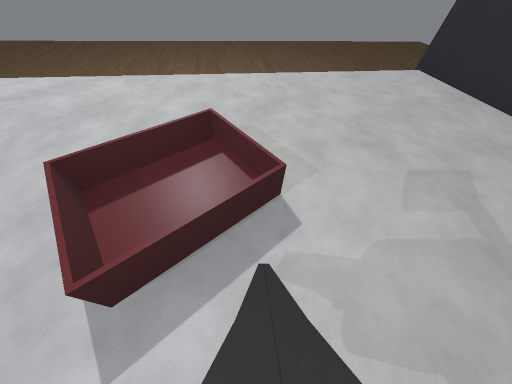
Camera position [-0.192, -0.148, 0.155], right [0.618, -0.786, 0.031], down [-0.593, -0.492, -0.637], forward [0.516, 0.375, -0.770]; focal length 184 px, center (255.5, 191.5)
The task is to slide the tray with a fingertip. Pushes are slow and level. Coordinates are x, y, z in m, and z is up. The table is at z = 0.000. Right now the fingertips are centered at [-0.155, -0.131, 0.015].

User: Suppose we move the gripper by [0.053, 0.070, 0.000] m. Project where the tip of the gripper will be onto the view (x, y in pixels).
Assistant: [239, 185]

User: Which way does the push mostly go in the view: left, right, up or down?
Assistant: up

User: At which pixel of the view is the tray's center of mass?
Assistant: [177, 184]

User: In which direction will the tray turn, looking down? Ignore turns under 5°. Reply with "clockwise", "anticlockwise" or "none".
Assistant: anticlockwise
